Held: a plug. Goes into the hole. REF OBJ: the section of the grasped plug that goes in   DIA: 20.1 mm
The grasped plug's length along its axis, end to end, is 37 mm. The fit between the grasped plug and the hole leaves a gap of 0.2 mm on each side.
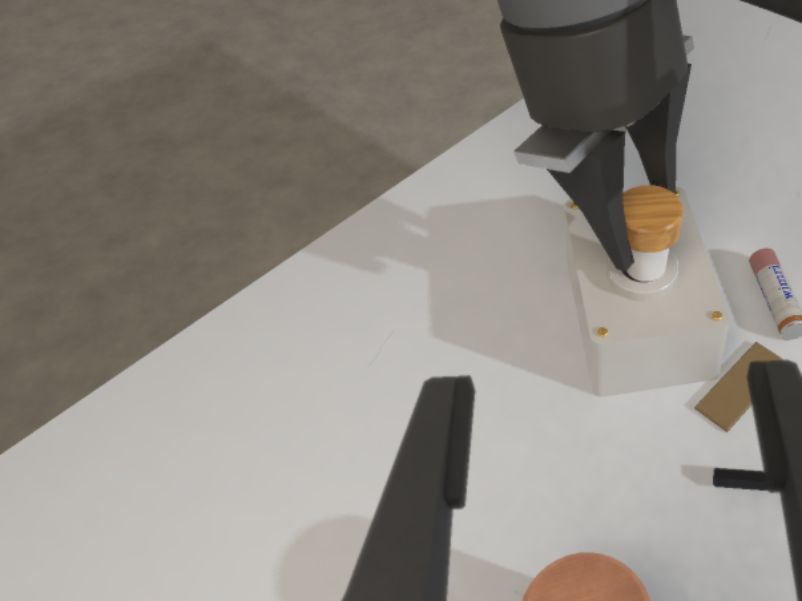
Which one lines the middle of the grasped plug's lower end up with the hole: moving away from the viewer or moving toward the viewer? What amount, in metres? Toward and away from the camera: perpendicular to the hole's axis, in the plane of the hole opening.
0.0007 m away
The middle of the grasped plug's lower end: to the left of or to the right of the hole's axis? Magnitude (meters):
0.0013 m right
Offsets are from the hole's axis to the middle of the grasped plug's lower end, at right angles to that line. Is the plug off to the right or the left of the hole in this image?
The right
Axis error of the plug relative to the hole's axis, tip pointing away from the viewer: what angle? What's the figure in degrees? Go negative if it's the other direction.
0.3
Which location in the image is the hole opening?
[642, 265]
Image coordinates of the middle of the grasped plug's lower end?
[645, 266]
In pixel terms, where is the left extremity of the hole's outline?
[619, 263]
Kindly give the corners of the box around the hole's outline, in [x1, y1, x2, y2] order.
[619, 248, 665, 282]
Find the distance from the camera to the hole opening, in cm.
33.7 cm
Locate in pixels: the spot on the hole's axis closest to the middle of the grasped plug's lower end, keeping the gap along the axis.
[642, 264]
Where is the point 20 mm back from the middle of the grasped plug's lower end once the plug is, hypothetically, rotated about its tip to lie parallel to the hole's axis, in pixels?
[647, 235]
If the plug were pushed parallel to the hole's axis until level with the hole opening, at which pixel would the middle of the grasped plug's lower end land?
[645, 266]
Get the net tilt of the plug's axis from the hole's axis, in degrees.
0.3
